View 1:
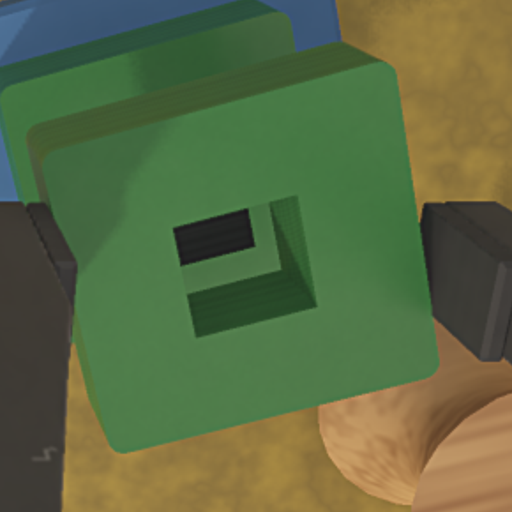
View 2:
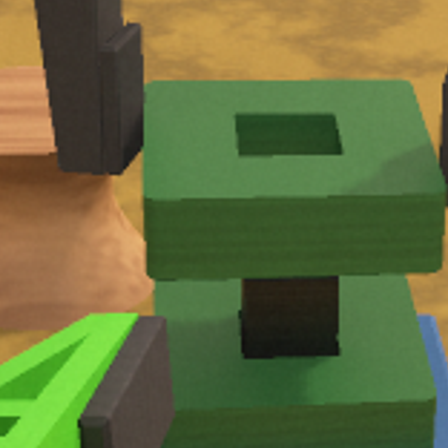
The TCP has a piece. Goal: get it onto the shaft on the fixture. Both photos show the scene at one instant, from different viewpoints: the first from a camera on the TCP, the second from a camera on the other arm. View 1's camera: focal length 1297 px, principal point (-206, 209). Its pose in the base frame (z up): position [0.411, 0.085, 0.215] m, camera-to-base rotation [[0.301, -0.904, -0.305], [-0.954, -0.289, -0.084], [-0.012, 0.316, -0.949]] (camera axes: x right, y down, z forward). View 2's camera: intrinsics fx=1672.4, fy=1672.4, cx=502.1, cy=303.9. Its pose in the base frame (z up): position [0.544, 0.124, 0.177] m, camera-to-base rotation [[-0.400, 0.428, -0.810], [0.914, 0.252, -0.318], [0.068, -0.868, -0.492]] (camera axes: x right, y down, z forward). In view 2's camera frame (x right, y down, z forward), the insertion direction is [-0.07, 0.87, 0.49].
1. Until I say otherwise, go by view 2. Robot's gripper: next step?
It's lined up and straight, so push it straight on.

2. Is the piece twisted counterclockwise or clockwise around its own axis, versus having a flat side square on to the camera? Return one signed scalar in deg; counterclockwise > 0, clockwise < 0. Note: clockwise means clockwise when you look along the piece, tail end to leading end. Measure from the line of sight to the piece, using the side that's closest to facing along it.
3.8

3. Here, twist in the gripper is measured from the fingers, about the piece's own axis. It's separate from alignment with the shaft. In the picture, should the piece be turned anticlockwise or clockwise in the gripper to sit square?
clockwise

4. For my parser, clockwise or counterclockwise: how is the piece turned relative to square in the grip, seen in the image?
counterclockwise
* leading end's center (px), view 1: (214, 232)
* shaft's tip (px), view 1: (195, 213)
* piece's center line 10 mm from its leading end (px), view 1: (243, 265)
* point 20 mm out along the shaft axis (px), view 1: (252, 278)
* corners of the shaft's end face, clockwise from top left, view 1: (133, 179), (237, 152), (255, 247), (154, 273)
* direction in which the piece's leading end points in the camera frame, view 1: [0.01, -0.32, 0.95]
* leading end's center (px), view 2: (287, 211)
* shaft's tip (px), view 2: (289, 258)
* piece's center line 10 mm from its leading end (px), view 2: (287, 138)
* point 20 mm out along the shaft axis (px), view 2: (289, 113)
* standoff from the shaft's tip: 6.7 mm
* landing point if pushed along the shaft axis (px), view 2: (287, 258)
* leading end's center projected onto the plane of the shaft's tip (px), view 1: (196, 213)

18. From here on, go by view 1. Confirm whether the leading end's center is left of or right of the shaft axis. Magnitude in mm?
right, 0.2 mm
